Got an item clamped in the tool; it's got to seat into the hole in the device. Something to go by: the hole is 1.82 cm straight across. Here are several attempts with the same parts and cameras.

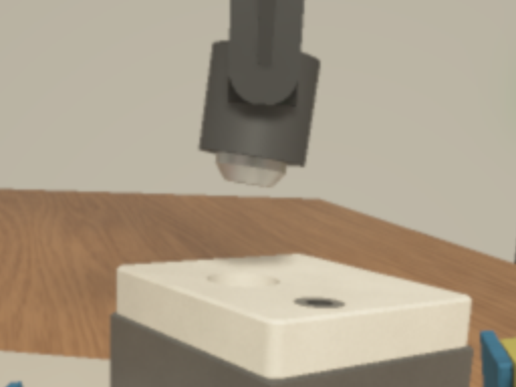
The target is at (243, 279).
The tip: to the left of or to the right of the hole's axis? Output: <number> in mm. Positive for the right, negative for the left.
+0.2
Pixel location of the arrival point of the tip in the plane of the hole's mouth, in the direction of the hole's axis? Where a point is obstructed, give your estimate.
(243, 283)

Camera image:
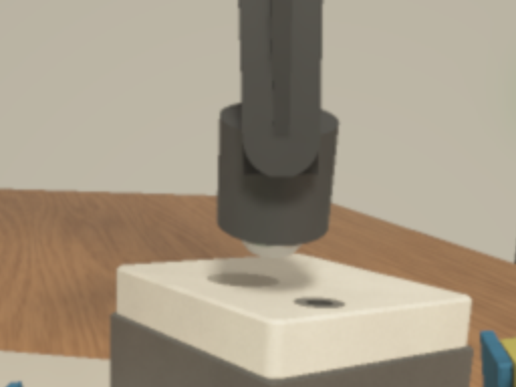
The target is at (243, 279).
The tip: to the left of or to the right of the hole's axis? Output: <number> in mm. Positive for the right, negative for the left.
+6.2
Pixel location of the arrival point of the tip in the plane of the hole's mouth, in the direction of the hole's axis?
(268, 294)

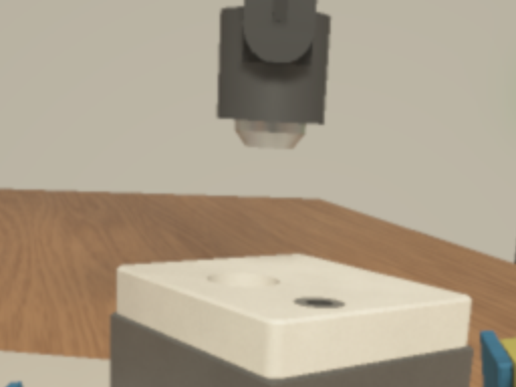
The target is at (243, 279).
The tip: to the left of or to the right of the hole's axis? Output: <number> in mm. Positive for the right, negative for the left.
+4.7
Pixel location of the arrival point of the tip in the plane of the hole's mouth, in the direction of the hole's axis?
(262, 282)

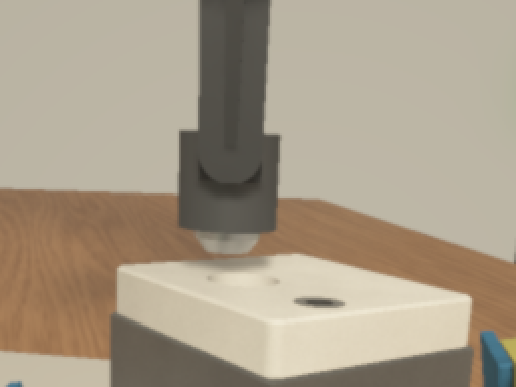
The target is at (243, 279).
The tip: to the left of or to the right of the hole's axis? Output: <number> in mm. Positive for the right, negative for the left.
-4.5
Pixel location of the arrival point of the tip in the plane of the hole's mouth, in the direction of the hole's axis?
(226, 271)

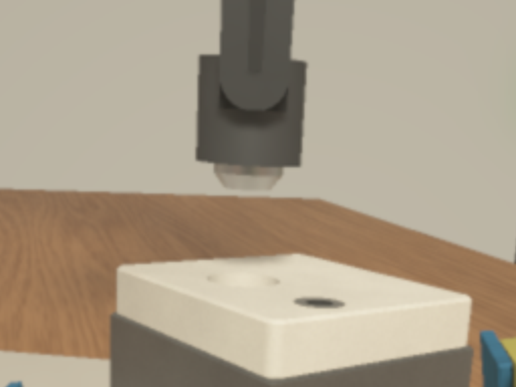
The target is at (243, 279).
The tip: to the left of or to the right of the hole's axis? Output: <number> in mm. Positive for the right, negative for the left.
0.0
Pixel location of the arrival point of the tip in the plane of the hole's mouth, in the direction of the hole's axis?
(243, 279)

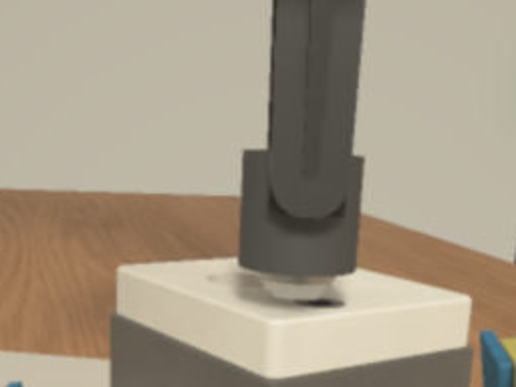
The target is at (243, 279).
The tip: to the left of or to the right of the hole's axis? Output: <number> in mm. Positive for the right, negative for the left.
+12.1
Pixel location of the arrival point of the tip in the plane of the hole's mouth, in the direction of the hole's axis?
(294, 308)

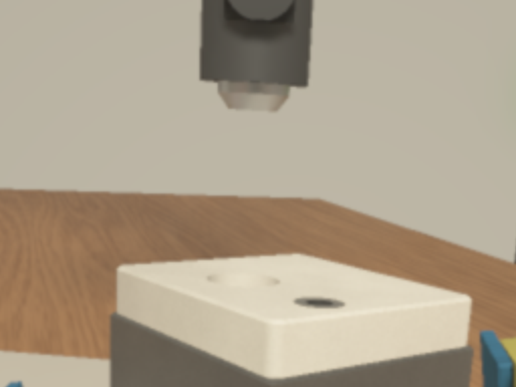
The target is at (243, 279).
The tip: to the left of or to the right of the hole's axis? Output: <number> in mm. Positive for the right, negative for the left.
+0.4
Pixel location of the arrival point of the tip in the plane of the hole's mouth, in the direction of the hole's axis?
(245, 281)
